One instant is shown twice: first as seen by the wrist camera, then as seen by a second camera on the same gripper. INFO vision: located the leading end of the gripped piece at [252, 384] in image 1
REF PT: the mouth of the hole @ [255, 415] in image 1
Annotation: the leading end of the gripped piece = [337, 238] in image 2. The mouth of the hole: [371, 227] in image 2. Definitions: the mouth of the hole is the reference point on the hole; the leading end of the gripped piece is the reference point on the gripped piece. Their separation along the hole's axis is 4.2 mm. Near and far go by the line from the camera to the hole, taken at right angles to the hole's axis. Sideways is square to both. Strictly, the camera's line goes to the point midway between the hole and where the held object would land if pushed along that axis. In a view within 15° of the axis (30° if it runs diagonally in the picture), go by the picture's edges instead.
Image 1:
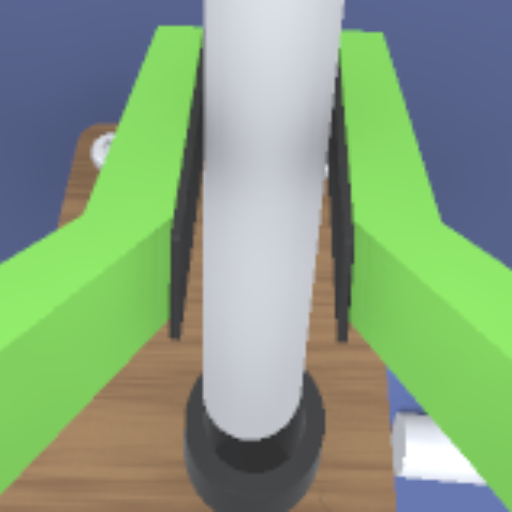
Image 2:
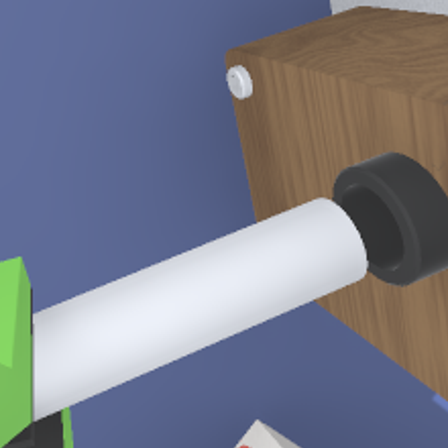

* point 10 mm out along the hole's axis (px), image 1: [259, 369]
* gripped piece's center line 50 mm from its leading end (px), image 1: [269, 82]
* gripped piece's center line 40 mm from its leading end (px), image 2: [49, 359]
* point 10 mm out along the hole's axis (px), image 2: [303, 254]
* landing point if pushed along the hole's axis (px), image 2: [364, 227]
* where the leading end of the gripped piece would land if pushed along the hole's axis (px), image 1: [250, 403]
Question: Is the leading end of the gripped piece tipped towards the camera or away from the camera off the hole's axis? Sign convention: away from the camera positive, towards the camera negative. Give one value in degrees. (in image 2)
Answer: 0
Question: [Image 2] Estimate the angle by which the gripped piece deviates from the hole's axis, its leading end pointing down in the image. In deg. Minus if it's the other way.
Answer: -1
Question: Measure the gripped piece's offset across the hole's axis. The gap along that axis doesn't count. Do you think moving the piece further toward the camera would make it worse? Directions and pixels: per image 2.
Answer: No
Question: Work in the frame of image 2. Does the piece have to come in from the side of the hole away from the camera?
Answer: Yes
